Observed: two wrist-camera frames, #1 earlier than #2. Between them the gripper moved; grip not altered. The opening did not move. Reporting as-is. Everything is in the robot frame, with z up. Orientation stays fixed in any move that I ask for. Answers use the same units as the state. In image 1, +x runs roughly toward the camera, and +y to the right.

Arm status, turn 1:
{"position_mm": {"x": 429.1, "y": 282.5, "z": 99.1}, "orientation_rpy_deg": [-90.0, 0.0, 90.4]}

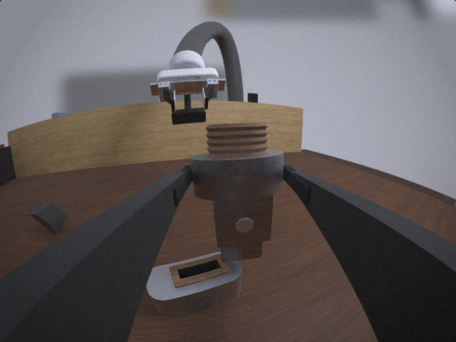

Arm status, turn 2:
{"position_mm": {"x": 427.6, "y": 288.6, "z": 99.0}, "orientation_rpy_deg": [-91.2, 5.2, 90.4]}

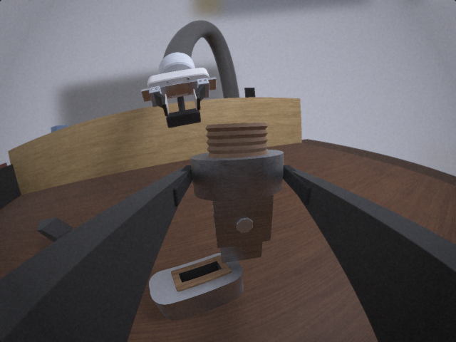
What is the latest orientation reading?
[-91.2, 5.2, 90.4]
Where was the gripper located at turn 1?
{"x": 429.1, "y": 282.5, "z": 99.1}
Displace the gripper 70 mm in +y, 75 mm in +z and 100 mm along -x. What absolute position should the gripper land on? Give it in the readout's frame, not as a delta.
{"x": 327.6, "y": 358.6, "z": 174.0}
